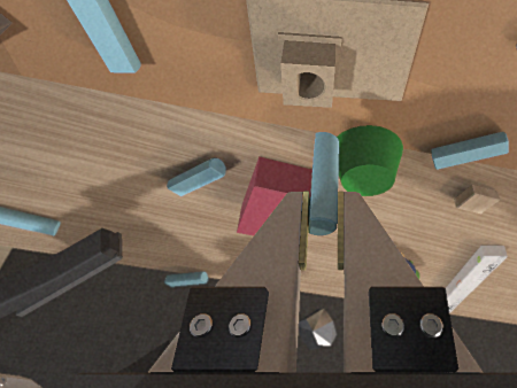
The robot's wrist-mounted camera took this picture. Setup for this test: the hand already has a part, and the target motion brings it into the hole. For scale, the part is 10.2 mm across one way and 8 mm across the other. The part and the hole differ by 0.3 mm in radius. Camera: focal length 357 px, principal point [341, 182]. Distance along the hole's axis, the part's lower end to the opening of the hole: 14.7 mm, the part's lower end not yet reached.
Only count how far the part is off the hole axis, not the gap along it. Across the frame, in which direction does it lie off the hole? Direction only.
right
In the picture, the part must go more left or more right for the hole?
More left
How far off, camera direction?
10 mm too far from the camera.
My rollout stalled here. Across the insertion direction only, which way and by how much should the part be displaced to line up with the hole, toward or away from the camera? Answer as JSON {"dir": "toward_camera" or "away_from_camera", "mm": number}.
{"dir": "toward_camera", "mm": 10}
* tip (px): [323, 141]
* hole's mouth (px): [307, 86]
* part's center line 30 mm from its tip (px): [319, 220]
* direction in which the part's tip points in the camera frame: [0.01, -0.81, 0.59]
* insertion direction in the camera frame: [0.00, -0.81, 0.59]
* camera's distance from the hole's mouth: 12.3 cm
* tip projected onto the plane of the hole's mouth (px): [324, 110]
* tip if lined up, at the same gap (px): [305, 117]
